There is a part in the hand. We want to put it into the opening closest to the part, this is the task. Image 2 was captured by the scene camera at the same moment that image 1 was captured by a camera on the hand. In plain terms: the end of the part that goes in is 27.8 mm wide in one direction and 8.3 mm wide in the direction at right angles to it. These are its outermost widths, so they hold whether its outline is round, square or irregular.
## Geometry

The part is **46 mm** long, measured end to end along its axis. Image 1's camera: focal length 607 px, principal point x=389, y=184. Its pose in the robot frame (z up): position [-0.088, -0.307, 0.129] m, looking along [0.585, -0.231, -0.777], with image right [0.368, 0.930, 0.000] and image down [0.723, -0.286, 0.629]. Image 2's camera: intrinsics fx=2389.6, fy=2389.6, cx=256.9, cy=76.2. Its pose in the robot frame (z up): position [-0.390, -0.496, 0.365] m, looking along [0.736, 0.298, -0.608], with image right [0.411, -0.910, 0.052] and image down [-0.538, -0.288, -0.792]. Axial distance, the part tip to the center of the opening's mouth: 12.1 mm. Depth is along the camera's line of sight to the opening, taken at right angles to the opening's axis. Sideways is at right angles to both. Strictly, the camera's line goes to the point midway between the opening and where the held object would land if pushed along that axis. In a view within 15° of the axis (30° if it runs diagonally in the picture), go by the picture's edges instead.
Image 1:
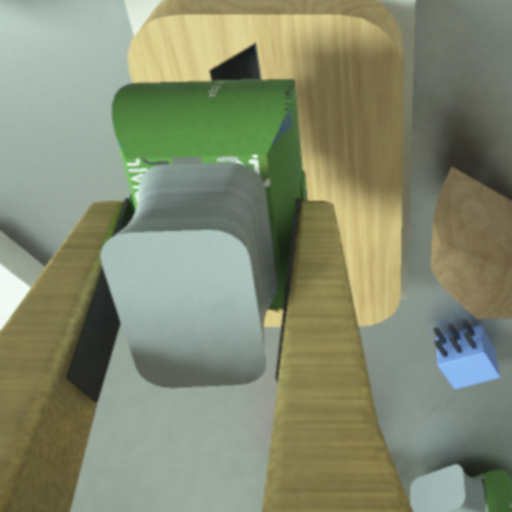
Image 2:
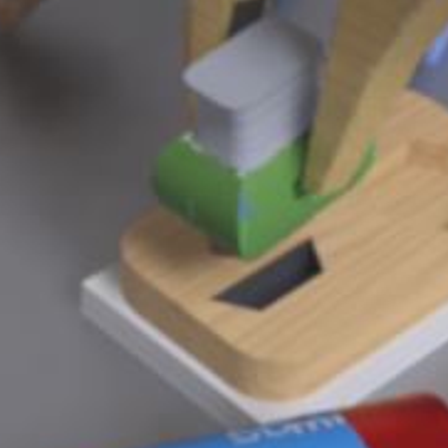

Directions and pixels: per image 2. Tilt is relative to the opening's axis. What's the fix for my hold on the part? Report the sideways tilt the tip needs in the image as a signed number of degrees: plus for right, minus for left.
-7°
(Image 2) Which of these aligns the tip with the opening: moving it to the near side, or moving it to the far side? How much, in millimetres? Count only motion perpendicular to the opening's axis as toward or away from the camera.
Near side, 1.6 mm
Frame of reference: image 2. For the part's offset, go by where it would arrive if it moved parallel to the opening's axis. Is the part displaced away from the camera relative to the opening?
Yes
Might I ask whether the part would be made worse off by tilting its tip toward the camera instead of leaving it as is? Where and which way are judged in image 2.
No
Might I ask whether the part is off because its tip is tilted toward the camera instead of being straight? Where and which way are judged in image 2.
No
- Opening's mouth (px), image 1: x=242, y=111
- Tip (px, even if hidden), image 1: x=242, y=144
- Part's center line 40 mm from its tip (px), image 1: x=199, y=282
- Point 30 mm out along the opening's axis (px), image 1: x=208, y=205
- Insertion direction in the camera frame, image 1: [0.00, -0.63, 0.78]
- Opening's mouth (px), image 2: x=276, y=279
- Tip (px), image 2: x=271, y=231
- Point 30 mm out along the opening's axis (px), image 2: x=284, y=171
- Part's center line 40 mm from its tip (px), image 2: x=257, y=86
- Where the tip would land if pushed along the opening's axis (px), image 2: x=268, y=273
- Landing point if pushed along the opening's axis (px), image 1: x=253, y=111
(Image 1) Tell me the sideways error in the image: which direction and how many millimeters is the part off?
Right, 2.2 mm
